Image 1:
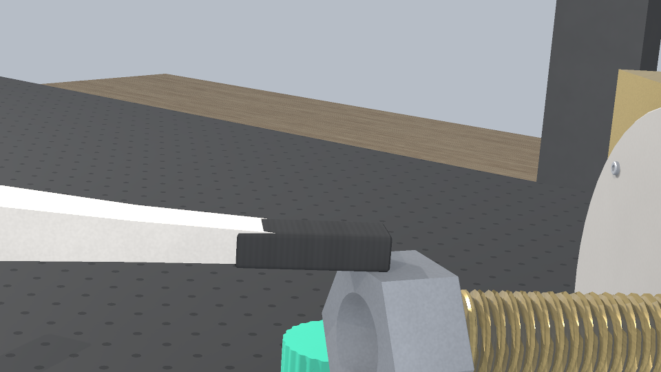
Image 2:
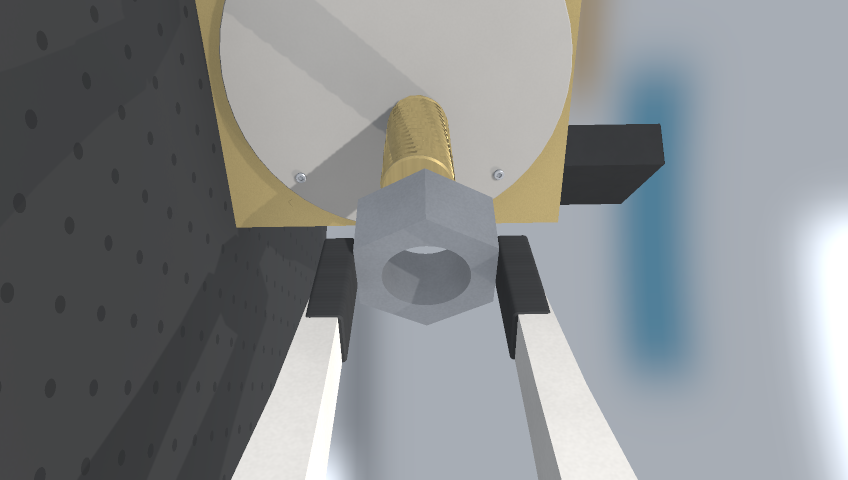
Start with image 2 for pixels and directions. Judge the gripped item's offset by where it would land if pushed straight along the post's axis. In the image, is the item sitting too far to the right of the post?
Yes

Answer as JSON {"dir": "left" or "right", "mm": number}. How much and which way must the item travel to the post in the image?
{"dir": "left", "mm": 2.0}

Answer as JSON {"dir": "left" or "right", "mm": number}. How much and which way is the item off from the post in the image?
{"dir": "right", "mm": 2.0}

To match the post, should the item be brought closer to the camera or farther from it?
Closer

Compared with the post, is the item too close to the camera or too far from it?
Too far

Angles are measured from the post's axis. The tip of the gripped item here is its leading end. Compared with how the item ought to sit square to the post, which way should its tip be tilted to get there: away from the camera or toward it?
Away from the camera
